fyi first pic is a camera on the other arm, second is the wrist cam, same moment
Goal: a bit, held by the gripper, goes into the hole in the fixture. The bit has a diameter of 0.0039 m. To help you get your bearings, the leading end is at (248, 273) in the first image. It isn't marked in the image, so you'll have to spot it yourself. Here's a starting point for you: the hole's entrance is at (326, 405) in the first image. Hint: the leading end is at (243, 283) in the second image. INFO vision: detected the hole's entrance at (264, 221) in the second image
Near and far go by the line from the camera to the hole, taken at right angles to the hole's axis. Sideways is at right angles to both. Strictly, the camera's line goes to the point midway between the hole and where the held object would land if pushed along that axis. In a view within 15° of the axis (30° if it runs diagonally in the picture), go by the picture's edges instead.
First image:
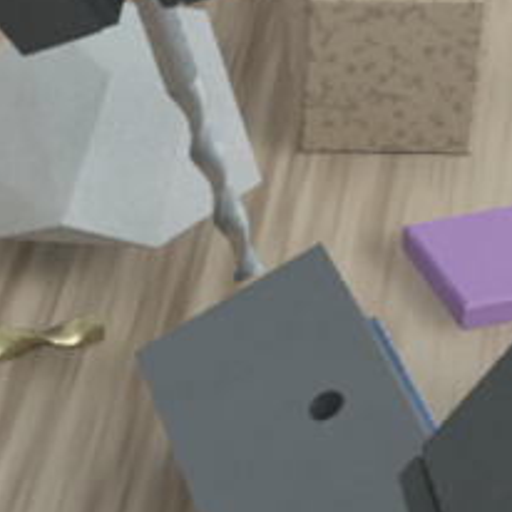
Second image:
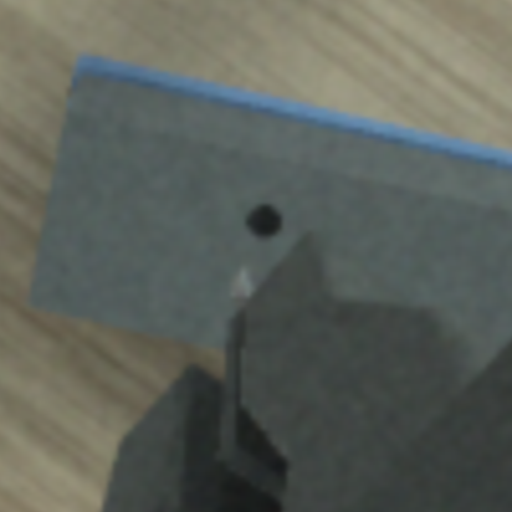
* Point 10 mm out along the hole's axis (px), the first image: (292, 353)
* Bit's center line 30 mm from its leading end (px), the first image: (180, 76)
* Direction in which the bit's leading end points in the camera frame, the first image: [0.27, 0.60, 0.75]
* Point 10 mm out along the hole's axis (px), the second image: (263, 252)
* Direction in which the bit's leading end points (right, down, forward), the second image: [-0.12, -0.19, 0.97]
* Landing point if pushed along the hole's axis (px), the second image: (247, 213)
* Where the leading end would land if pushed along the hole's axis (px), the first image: (324, 391)
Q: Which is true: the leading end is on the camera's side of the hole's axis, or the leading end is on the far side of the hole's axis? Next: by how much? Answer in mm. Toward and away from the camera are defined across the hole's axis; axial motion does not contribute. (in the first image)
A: Far side, 2.4 mm
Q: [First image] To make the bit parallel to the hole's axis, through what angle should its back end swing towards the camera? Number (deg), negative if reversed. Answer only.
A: -6
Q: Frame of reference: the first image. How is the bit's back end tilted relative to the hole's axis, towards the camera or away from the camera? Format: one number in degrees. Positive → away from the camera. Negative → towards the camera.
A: -6
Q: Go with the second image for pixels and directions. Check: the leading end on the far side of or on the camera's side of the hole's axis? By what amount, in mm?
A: Camera's side, 1.1 mm
